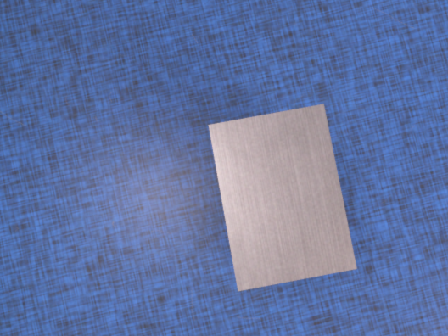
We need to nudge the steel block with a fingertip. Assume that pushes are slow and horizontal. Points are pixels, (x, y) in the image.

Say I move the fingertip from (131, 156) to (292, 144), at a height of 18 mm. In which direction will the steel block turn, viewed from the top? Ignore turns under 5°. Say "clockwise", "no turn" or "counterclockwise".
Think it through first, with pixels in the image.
In the image, it goes mostly right.
The center of mass is at (279, 201).
The push's line passes above the center of mass.
Pushing right, above the center of mass, turns it clockwise.
Answer: clockwise
